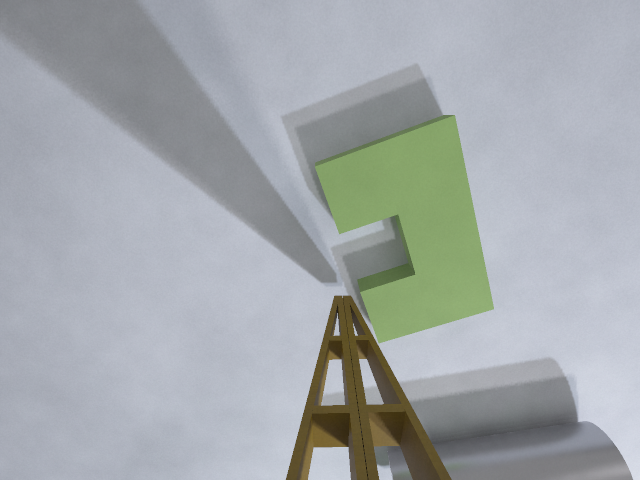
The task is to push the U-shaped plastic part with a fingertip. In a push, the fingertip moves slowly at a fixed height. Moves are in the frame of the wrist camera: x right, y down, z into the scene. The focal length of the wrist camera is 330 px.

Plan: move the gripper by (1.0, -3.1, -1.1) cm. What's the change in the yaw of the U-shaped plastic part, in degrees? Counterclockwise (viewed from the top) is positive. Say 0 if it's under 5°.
0
